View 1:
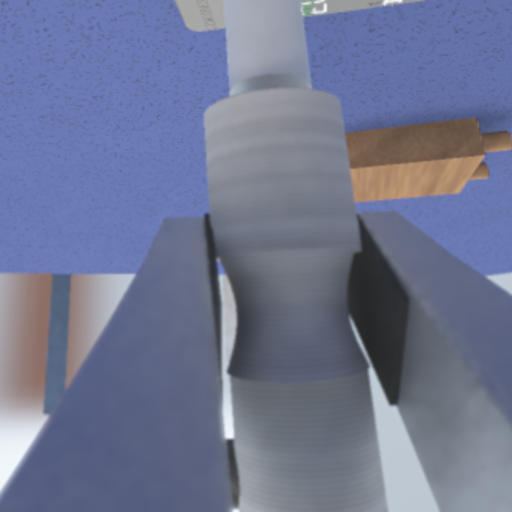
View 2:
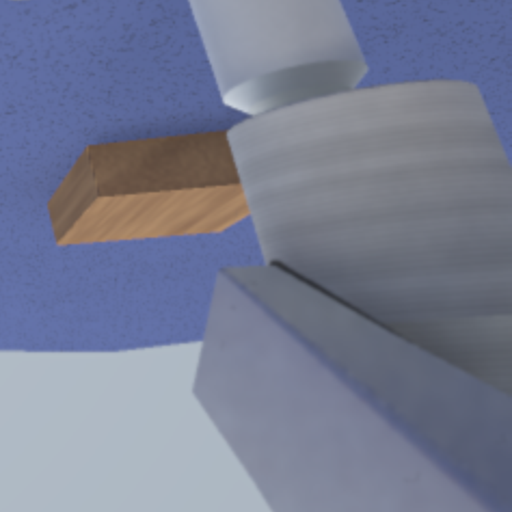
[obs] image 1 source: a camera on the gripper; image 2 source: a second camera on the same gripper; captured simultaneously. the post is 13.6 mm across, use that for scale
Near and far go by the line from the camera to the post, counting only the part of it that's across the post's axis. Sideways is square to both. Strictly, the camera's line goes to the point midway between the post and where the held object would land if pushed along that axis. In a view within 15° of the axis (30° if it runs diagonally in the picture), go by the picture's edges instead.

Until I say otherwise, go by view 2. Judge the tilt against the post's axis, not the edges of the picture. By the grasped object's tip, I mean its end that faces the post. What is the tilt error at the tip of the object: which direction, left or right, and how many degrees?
Right, 2°
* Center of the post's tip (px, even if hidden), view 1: [271, 102]
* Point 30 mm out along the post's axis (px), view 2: [403, 374]
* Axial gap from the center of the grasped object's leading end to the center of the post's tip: 3.8 mm
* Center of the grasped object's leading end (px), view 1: [271, 109]
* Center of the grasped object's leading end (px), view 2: [342, 112]
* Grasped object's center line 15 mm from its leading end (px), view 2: [392, 253]
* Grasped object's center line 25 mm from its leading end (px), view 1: [288, 280]
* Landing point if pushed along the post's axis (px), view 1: [269, 87]
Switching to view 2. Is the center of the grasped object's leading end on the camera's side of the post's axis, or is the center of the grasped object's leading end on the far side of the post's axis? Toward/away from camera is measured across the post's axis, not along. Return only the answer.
Camera's side
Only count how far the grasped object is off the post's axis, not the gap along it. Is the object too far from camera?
No
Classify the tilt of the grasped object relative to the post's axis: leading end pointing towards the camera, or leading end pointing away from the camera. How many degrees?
4 deg towards
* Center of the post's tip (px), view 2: [298, 101]
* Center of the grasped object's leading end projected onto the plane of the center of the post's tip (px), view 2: [329, 80]
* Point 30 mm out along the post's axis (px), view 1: [289, 292]
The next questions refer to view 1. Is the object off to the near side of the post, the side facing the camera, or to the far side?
near
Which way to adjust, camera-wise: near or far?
Far.
